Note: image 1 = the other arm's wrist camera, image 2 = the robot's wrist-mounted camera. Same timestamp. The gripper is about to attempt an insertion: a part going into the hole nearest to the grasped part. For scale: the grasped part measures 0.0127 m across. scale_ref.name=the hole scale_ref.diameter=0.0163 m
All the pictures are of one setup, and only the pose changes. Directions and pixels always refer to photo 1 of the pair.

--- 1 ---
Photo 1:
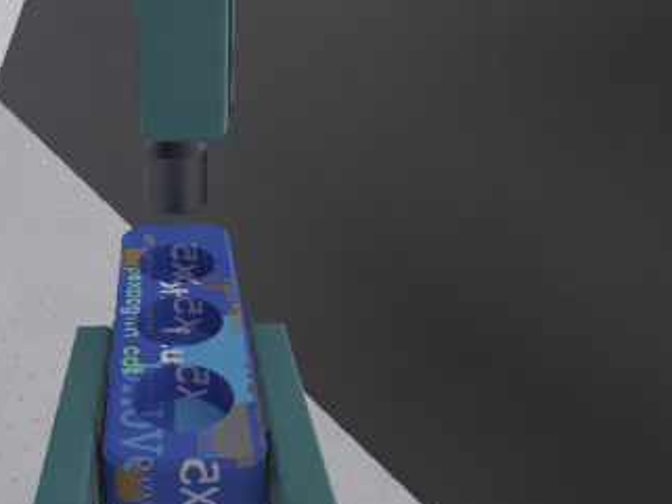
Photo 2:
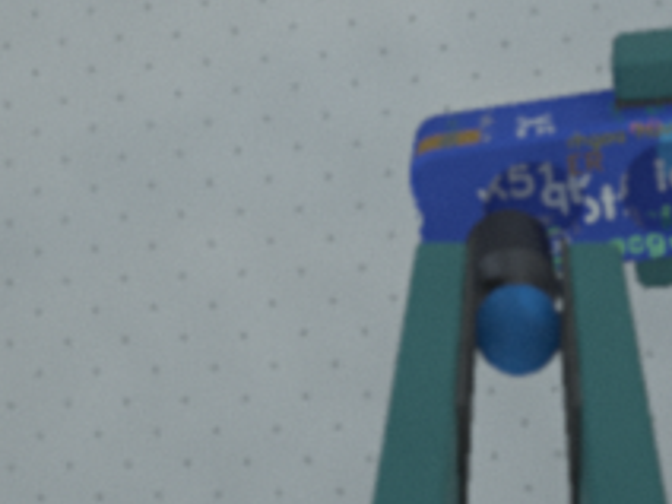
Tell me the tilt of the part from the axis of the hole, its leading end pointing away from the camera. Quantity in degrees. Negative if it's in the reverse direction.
2

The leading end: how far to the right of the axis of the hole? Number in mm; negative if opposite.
0.3
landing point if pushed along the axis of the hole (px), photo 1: (177, 252)

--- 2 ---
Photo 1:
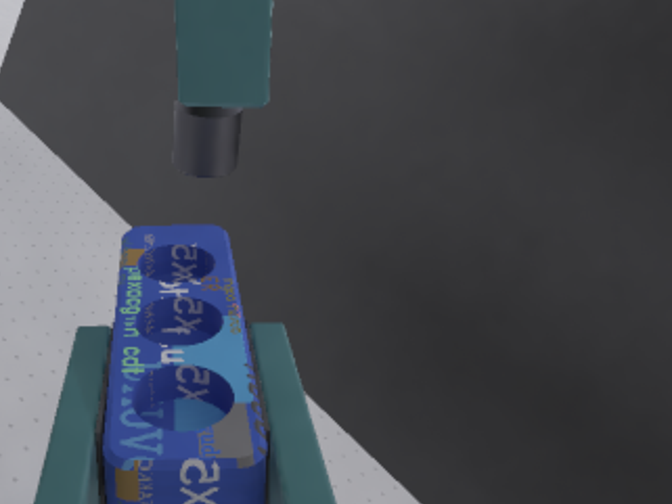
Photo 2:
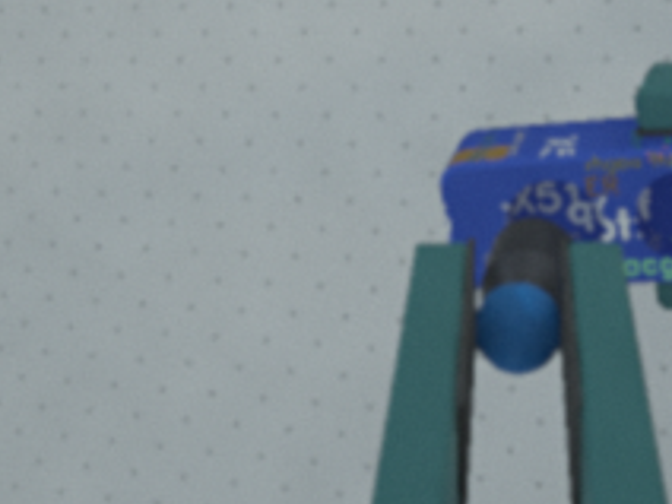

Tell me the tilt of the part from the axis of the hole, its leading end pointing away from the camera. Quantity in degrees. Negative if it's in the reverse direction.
4

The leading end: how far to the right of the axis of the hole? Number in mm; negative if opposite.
5.8
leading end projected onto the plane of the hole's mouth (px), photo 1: (204, 264)
